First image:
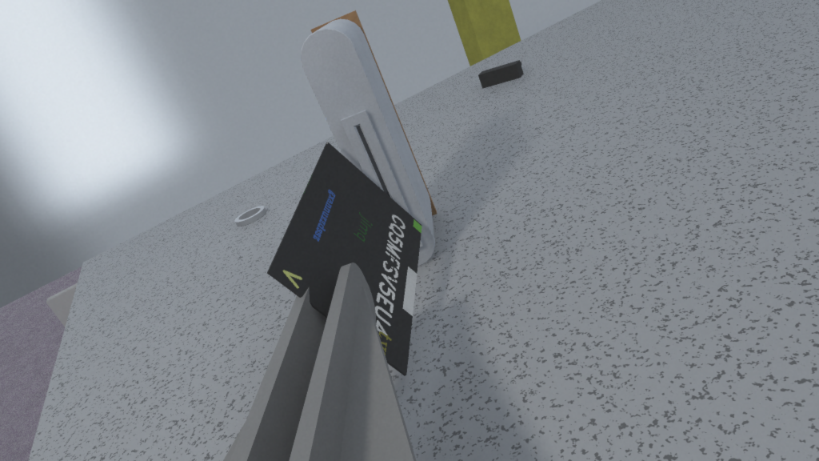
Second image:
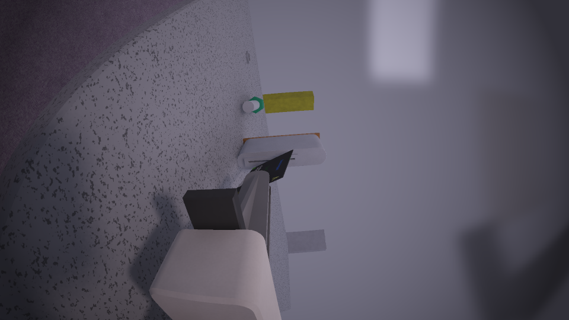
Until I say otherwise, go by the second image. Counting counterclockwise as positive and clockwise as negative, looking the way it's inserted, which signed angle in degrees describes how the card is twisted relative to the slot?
23°
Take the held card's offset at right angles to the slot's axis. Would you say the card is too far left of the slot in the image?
No
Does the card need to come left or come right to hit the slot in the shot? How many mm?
Left, 2 mm
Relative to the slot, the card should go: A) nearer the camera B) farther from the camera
B
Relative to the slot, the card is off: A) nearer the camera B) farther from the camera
A
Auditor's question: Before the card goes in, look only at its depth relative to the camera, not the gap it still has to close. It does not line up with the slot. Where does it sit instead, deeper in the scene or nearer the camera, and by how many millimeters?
Nearer the camera, 3 mm
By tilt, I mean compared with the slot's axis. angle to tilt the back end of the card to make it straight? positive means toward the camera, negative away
-6°
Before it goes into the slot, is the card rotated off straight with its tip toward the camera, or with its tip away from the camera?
It's rotated with its tip away from the camera.
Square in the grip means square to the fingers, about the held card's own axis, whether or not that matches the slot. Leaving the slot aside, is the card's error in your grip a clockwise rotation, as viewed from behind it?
No
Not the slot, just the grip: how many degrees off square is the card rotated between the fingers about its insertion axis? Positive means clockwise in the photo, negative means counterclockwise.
-24°
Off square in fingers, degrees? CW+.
-24°
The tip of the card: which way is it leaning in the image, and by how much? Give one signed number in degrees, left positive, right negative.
-9°
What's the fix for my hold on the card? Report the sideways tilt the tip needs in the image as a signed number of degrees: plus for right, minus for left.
-9°
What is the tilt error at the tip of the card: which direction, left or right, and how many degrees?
Right, 9°
